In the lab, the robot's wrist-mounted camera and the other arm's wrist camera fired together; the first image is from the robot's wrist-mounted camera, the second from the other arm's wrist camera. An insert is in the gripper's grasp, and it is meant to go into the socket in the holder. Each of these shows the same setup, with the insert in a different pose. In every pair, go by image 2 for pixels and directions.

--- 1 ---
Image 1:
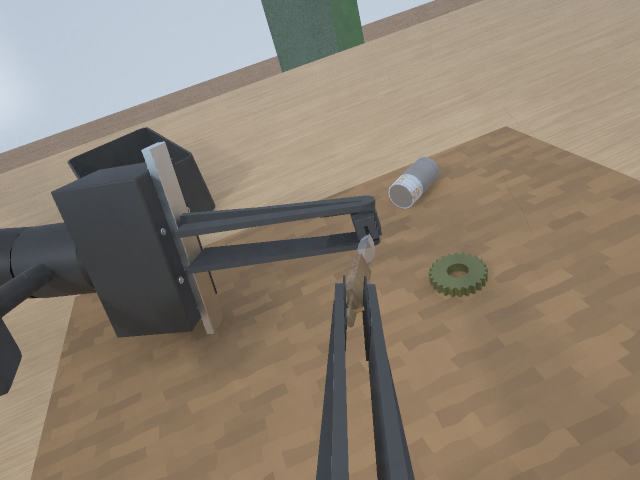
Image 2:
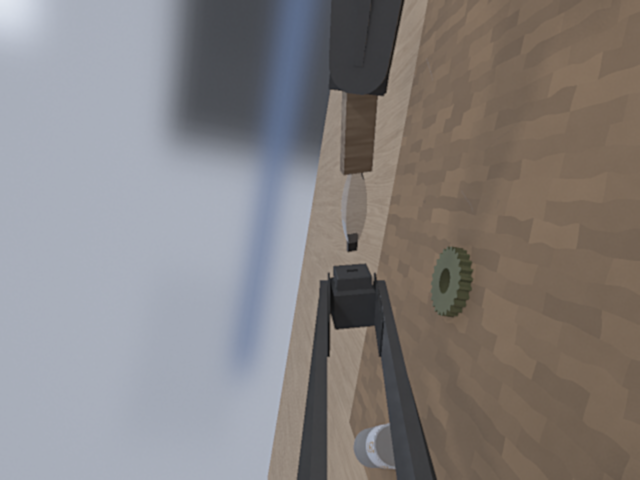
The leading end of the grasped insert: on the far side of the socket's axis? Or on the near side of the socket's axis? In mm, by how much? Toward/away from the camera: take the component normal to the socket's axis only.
Far side, 1.8 mm
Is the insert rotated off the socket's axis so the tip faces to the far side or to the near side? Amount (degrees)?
Far side, 8°
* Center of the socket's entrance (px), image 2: (352, 270)
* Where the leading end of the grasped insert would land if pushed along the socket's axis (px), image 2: (351, 268)
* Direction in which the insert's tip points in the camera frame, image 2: [-0.01, 0.82, 0.58]

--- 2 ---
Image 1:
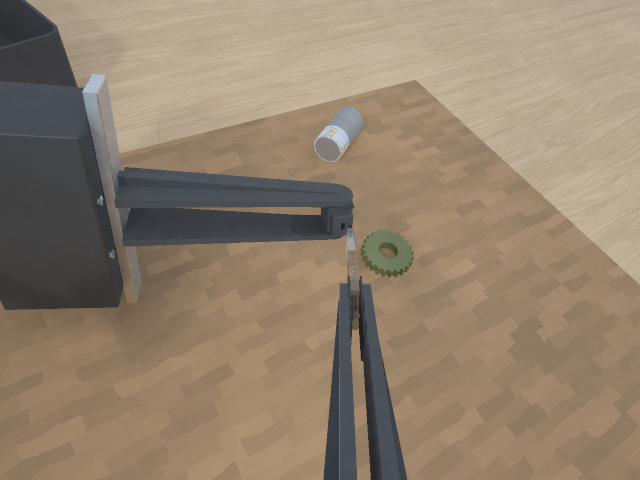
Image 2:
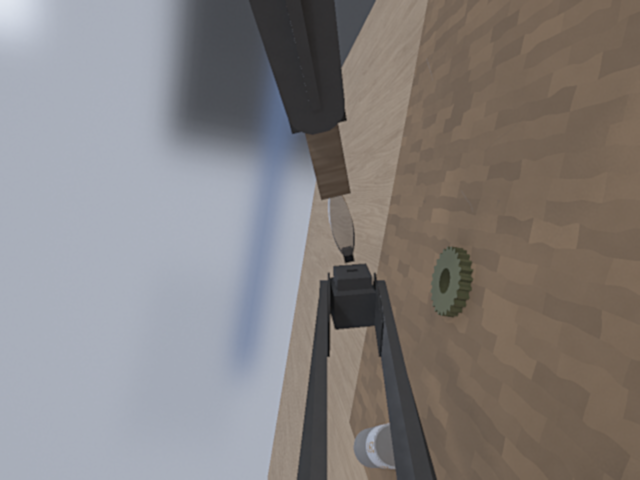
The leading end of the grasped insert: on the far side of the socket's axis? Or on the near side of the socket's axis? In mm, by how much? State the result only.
Far side, 3.2 mm
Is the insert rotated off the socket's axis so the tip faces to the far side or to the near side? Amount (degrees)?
Far side, 17°
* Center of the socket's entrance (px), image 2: (352, 270)
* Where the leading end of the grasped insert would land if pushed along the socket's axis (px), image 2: (349, 266)
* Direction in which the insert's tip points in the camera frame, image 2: [0.18, 0.71, 0.68]

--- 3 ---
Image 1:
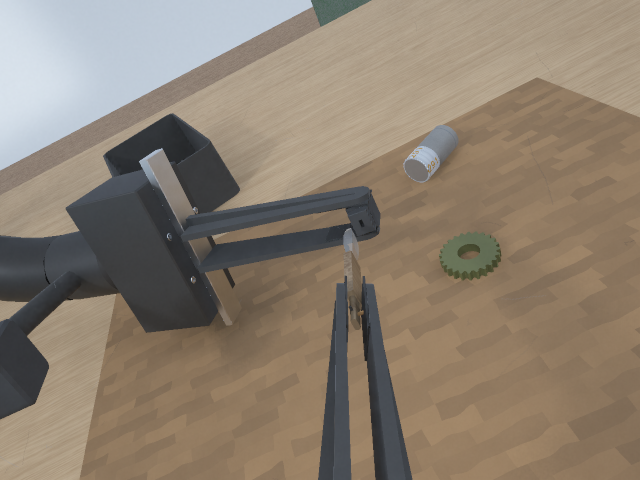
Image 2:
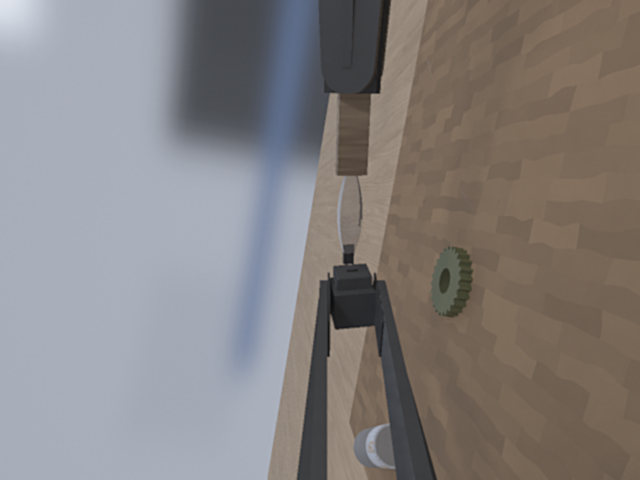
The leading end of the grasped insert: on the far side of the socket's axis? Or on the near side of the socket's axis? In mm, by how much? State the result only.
Near side, 5.8 mm
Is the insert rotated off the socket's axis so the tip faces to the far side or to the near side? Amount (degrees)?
Near side, 7°
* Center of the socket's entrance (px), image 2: (352, 270)
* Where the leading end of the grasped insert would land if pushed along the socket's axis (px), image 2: (347, 277)
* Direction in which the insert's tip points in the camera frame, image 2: [-0.02, 0.94, 0.35]

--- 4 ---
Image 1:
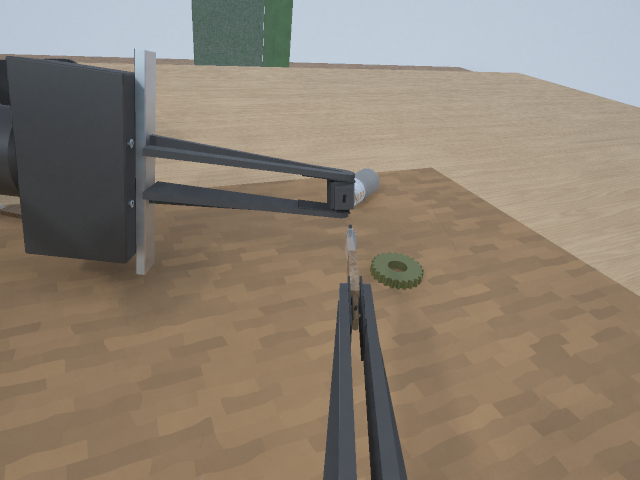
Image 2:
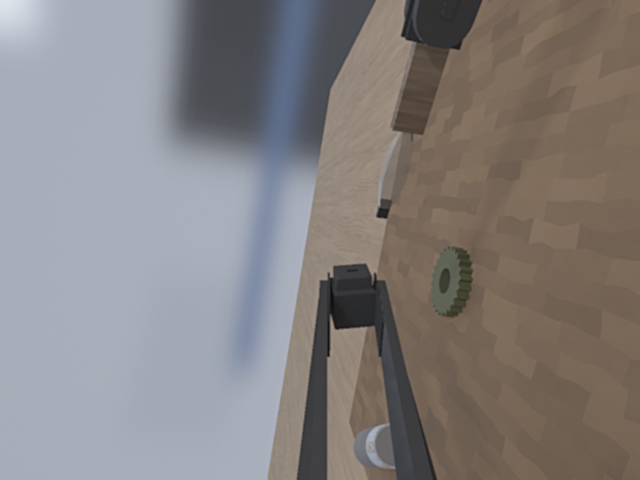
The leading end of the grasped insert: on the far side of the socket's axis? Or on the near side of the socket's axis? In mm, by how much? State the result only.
Far side, 1.8 mm
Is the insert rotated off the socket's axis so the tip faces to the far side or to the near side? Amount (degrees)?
Far side, 6°
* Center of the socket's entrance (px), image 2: (352, 270)
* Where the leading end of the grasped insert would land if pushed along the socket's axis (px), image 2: (378, 269)
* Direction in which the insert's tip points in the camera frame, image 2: [-0.18, 0.81, 0.56]

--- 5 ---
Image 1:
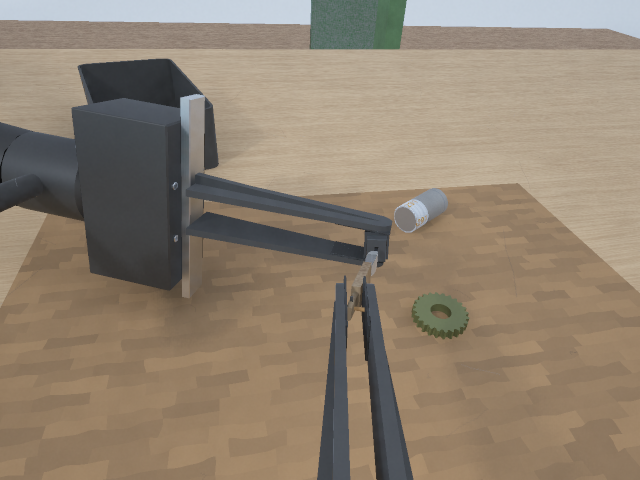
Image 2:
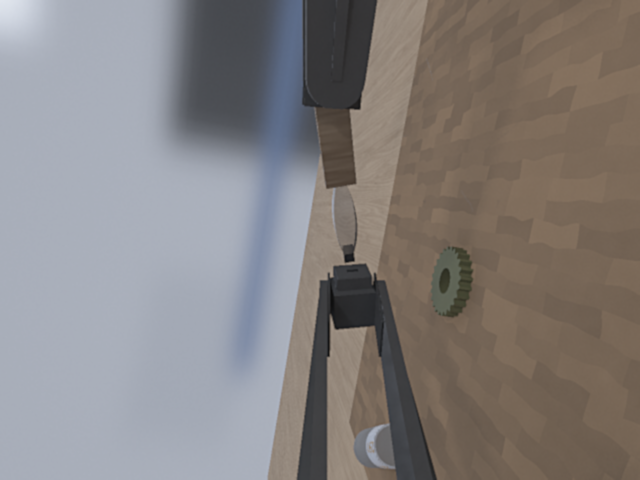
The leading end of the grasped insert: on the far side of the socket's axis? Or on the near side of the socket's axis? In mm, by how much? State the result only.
Near side, 0.3 mm
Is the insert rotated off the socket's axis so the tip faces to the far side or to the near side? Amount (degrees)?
Far side, 9°
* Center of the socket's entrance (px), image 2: (352, 270)
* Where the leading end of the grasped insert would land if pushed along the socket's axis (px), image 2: (349, 270)
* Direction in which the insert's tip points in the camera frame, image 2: [0.12, 0.81, 0.58]

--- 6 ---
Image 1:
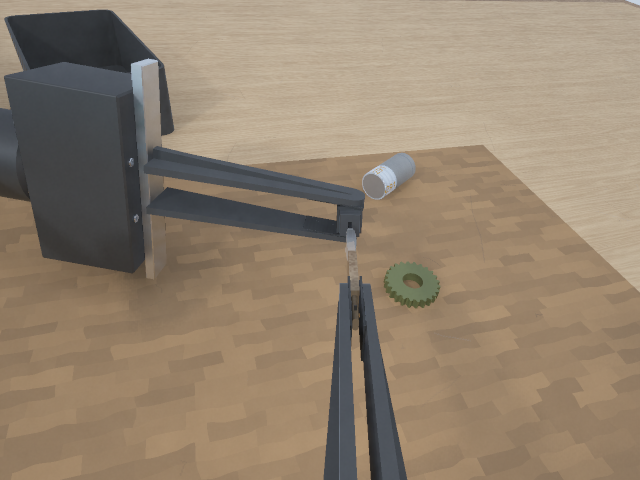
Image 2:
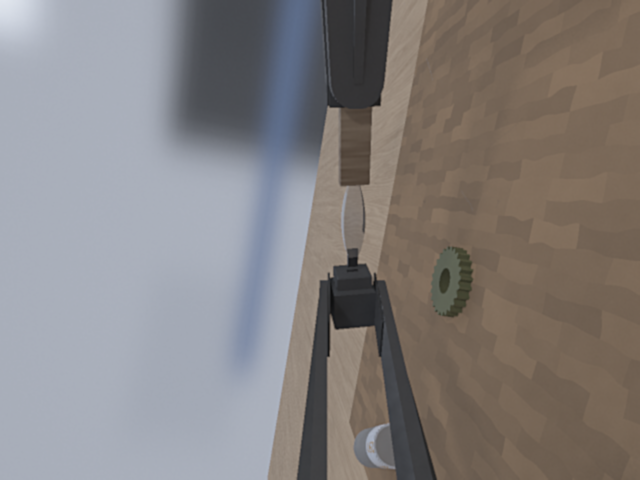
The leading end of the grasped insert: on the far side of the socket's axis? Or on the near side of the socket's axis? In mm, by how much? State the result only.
0.0 mm
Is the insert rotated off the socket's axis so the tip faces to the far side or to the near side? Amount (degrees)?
0°
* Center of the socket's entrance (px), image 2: (352, 270)
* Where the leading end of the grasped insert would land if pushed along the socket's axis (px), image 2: (352, 270)
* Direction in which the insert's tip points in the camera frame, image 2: [0.01, 0.89, 0.46]
